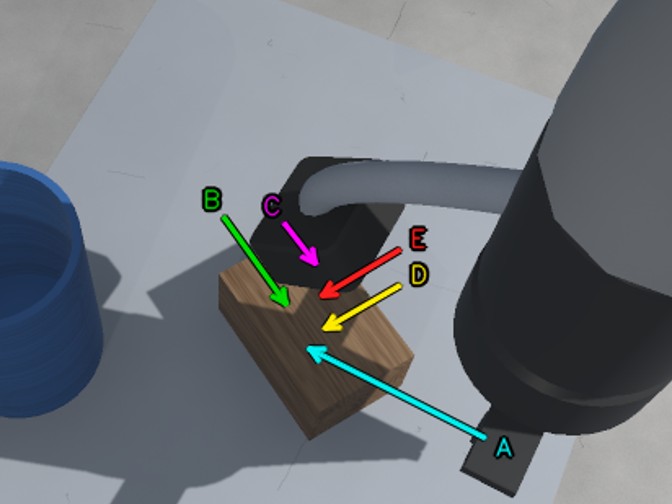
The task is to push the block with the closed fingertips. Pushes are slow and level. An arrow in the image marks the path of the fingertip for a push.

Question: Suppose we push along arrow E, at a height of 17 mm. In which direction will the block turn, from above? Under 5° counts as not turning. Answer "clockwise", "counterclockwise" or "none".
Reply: counterclockwise
